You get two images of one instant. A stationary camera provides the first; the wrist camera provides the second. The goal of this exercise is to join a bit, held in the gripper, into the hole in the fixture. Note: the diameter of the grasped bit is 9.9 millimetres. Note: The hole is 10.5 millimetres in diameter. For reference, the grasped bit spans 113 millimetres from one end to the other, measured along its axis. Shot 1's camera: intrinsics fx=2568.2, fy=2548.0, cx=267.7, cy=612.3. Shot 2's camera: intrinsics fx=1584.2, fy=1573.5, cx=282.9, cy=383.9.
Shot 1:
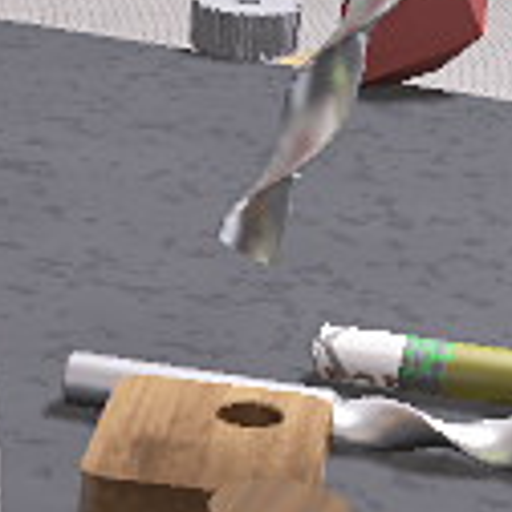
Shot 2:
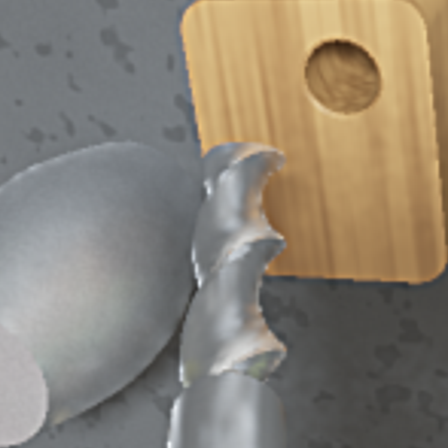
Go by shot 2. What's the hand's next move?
Tilt the bit's back end 21° left and 5° down in the image, pivoting on its leading end. Shift the bit 3.0 mm right. Then slide it straight in.
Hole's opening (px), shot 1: (249, 413)
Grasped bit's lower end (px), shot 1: (243, 248)
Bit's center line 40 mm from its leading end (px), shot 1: (361, 15)
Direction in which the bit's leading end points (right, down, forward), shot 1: [-0.43, 0.80, 0.42]
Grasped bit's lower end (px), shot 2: (244, 159)
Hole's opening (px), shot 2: (340, 79)
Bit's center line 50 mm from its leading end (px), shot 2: (233, 351)
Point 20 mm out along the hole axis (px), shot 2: (288, 139)
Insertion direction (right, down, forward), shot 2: [0.35, -0.52, 0.78]
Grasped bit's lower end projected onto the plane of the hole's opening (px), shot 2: (319, 76)
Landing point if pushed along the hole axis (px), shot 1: (230, 410)
